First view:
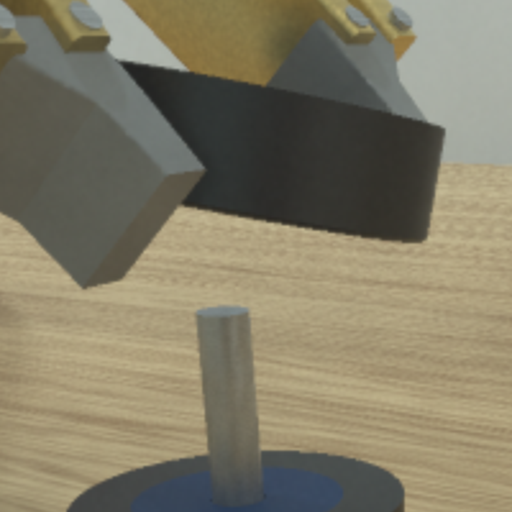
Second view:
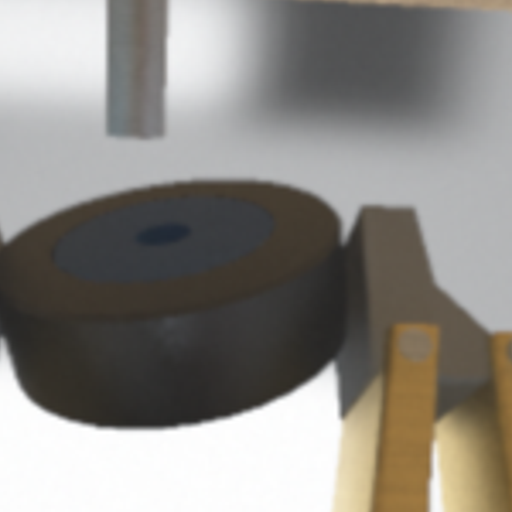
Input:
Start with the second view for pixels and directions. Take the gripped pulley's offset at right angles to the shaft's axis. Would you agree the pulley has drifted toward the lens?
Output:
No
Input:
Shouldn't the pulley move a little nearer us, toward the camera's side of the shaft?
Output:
Yes
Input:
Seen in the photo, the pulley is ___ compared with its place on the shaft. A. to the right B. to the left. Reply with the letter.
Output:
A
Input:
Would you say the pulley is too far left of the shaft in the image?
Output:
No
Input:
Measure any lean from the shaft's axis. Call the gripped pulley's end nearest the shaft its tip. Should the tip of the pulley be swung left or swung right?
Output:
It should be swung right.
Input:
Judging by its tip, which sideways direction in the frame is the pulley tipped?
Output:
Left
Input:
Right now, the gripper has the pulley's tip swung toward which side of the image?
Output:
Left
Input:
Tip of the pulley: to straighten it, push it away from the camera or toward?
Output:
Away
